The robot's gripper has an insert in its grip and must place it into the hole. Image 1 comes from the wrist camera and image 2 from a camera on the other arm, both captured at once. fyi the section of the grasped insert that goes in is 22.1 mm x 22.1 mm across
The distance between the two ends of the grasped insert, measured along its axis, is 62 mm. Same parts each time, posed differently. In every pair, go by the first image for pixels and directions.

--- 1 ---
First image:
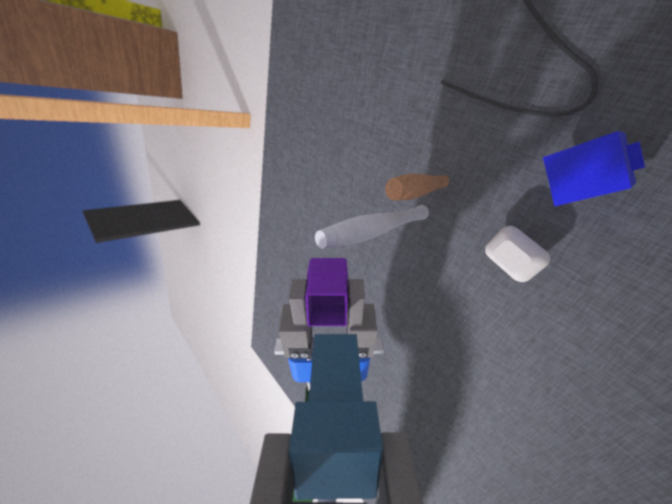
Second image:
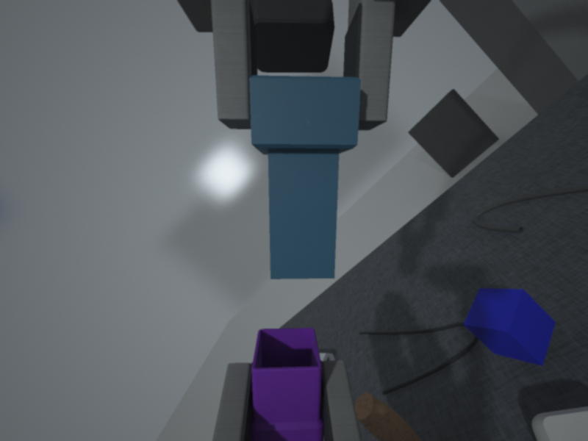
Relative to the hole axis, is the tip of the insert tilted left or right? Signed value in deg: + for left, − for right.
0
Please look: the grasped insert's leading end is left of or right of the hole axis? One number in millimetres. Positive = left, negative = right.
-5.6
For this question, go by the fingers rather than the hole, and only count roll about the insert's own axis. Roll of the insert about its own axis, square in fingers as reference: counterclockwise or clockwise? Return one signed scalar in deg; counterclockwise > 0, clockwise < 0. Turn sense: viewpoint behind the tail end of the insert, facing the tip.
0
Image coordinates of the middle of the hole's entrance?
[326, 310]

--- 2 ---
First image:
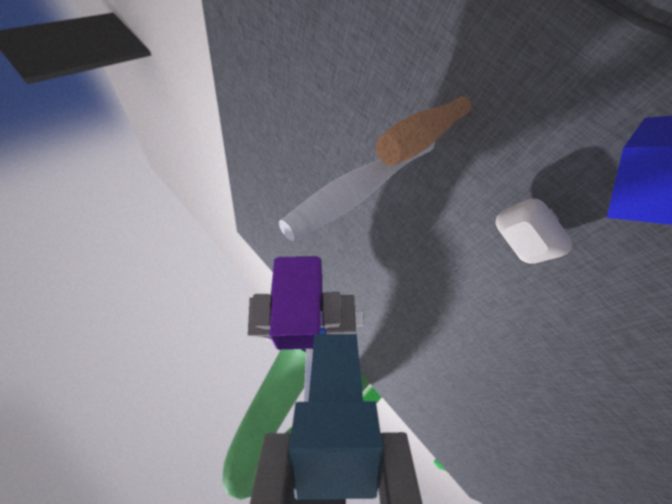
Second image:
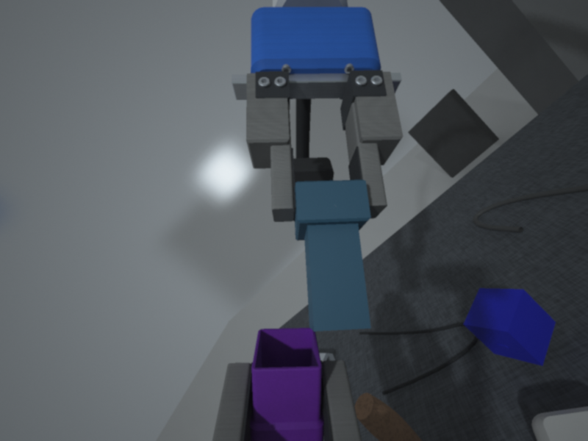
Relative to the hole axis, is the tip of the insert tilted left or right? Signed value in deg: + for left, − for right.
-3
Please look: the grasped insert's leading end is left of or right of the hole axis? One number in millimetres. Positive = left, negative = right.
-21.4
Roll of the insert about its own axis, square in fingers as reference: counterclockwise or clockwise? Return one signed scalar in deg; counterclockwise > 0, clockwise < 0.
0
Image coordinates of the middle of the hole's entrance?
[296, 342]
